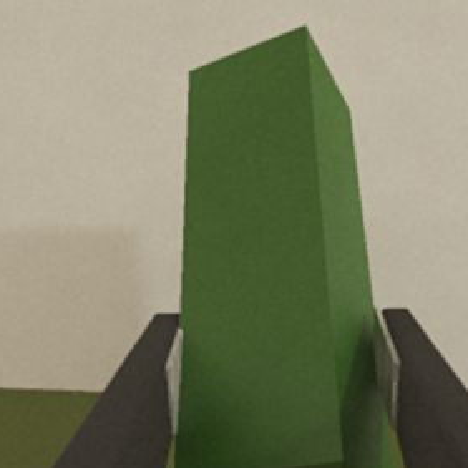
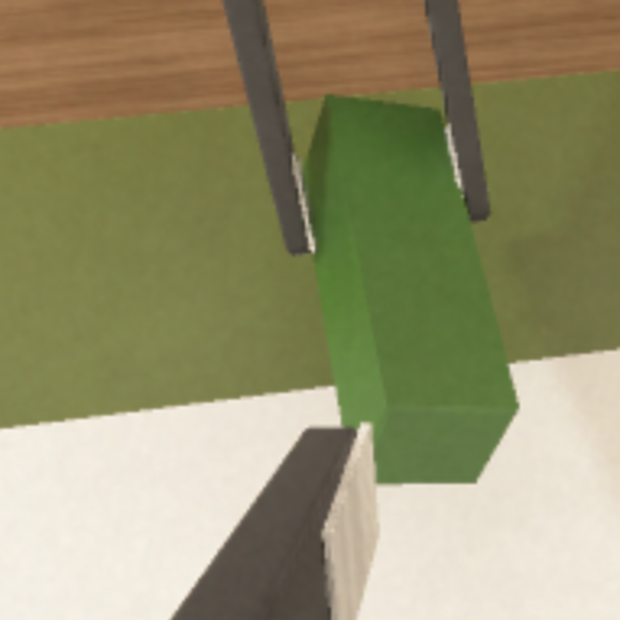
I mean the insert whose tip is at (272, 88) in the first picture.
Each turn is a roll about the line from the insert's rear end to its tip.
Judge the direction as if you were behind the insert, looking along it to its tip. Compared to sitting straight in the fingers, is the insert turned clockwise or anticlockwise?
Anticlockwise
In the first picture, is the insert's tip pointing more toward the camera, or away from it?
Away
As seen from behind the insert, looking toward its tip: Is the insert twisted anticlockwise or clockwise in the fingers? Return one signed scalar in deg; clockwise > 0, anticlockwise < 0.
-24
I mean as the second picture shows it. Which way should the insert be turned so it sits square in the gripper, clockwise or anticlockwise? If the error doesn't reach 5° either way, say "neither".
Anticlockwise
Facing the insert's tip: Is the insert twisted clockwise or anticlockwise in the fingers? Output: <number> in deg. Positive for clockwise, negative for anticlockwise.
24
